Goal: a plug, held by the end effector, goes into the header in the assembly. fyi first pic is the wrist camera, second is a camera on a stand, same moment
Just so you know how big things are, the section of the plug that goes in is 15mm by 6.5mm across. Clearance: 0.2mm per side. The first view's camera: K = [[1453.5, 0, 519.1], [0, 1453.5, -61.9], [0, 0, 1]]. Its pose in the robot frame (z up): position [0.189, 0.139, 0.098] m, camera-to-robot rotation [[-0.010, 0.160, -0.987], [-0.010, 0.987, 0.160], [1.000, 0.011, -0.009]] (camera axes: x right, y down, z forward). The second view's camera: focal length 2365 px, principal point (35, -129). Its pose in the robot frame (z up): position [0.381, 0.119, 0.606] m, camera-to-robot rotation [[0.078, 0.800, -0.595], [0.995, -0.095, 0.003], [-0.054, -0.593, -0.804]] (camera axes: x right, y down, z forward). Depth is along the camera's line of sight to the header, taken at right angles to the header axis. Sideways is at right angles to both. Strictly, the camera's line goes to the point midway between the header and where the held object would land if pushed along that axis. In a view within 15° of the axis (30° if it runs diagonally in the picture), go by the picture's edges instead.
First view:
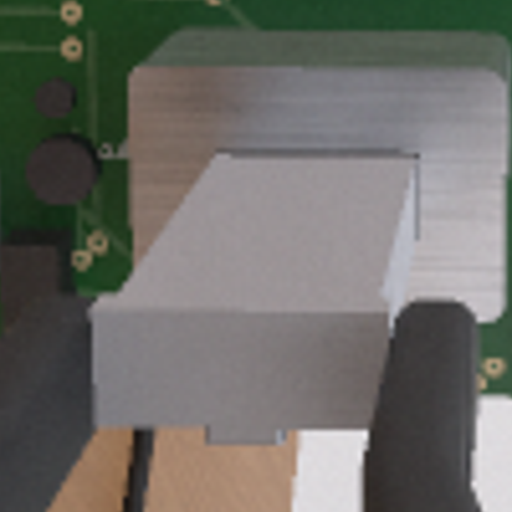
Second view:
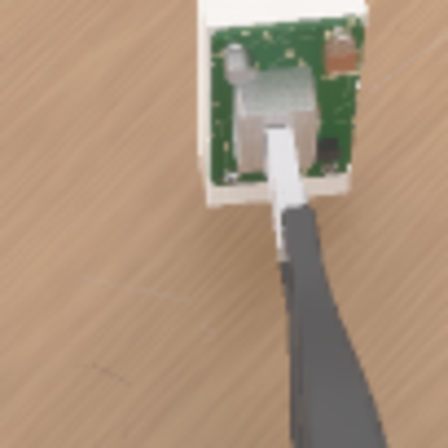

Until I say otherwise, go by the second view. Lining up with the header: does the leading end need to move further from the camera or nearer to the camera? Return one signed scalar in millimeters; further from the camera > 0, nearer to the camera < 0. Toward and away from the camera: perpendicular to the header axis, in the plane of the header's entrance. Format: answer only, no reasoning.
0
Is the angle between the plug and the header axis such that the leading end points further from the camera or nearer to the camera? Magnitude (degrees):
0 deg
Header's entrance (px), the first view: (317, 195)
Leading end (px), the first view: (317, 196)
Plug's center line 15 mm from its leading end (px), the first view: (283, 273)
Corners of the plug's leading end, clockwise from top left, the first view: (217, 153), (417, 155), (417, 238), (219, 236)
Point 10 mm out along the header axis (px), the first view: (296, 244)
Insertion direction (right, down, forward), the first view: [0.01, -0.16, 0.99]
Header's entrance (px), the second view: (277, 141)
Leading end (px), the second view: (277, 142)
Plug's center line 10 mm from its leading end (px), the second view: (283, 177)
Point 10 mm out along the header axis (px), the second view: (283, 176)
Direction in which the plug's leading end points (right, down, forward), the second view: [-0.08, -0.80, 0.59]
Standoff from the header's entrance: 0 mm
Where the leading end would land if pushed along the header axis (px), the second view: (277, 141)
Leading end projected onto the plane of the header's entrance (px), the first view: (317, 195)
